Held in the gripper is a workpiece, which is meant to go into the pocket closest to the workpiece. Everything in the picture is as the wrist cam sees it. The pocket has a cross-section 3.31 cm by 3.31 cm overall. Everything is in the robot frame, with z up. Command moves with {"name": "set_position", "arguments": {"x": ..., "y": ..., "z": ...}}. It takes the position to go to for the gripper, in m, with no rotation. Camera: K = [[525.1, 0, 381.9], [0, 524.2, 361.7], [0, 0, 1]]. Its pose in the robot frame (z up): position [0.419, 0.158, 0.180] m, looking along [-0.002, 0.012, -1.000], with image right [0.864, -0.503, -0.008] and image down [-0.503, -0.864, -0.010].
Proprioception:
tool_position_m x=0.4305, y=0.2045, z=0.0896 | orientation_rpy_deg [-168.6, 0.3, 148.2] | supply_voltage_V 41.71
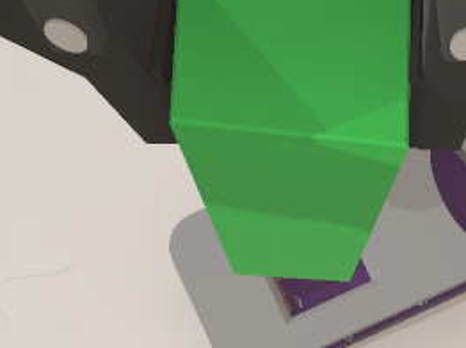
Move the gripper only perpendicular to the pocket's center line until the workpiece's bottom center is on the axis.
{"name": "set_position", "arguments": {"x": 0.4290, "y": 0.2049, "z": 0.0896}}
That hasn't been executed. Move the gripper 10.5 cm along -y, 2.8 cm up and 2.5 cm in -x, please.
{"name": "set_position", "arguments": {"x": 0.4055, "y": 0.0995, "z": 0.1176}}
